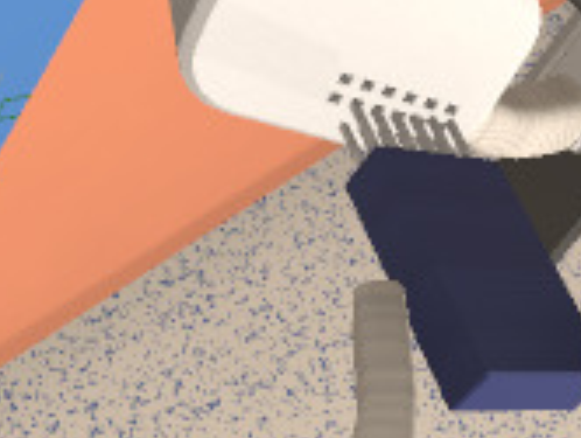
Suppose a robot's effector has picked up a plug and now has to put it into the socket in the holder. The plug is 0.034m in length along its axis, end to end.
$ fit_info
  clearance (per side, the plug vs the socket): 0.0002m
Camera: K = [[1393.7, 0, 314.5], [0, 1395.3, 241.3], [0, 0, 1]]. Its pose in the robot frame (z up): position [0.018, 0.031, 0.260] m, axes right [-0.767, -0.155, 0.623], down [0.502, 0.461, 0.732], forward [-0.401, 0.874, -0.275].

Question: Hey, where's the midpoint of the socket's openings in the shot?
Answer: [393, 104]

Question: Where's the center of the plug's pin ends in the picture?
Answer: [397, 122]

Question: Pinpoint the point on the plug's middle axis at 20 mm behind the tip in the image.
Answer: [474, 274]

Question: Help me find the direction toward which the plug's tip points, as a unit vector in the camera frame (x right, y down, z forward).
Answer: [-0.34, -0.78, 0.53]

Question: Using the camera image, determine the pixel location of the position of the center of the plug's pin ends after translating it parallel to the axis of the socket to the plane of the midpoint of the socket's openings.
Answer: [393, 111]

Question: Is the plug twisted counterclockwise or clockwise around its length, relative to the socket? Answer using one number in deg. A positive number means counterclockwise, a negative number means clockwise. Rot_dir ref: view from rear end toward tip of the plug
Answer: -3

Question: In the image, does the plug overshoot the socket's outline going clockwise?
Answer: Yes.

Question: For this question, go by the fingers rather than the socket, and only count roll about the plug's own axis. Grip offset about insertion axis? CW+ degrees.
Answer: +31°

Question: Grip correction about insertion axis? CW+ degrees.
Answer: -31°

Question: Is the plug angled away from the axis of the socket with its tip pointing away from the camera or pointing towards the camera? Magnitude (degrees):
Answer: 13° towards

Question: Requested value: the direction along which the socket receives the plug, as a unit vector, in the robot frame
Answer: [-0.50, 0.32, -0.80]

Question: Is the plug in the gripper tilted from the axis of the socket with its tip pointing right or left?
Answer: Left

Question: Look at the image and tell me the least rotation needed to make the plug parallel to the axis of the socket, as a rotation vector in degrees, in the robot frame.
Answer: [10, 11, -2]

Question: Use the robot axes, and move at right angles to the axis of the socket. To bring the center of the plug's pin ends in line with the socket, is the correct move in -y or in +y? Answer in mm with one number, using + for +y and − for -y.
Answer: -0.9

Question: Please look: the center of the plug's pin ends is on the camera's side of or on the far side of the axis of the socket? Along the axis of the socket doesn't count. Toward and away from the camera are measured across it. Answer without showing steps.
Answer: Far side

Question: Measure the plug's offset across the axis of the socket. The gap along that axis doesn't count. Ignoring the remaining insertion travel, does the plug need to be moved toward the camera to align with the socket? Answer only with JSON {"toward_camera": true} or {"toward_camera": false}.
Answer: {"toward_camera": true}
